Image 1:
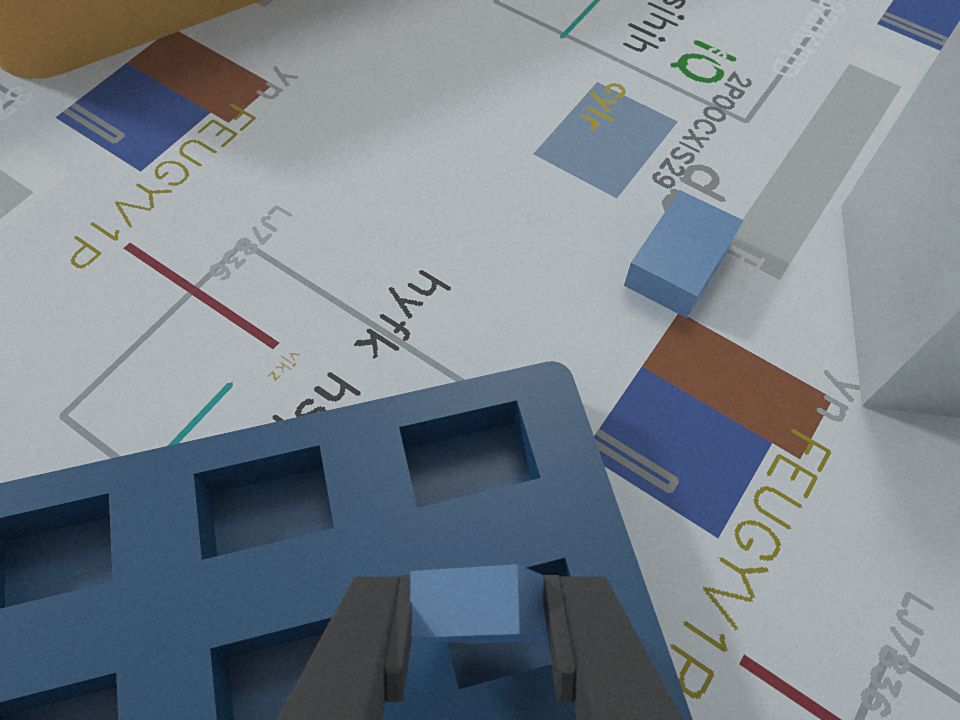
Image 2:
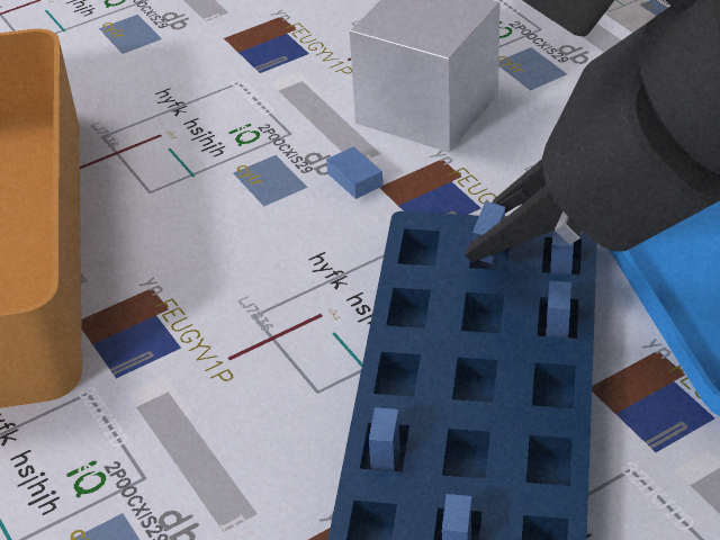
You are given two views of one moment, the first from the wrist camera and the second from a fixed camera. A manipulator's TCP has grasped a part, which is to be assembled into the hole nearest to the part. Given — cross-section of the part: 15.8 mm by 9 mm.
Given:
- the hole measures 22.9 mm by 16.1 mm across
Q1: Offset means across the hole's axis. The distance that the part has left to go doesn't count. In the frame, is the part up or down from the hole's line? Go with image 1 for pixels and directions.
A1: It's up from the line in the frame.
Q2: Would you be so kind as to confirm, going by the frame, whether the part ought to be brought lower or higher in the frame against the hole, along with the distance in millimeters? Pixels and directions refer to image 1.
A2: Lower, 0.7 mm
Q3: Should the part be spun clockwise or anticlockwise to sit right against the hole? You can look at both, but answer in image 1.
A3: anticlockwise
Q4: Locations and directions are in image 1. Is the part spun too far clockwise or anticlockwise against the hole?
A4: clockwise
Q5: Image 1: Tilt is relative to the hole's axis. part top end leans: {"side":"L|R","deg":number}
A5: {"side":"L","deg":20}
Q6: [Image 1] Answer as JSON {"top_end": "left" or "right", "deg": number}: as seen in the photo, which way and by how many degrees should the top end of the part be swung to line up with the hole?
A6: {"top_end": "right", "deg": 20}
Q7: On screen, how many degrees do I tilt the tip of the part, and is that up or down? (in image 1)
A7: 7°, down
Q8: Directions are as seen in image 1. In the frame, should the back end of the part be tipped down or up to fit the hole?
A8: up
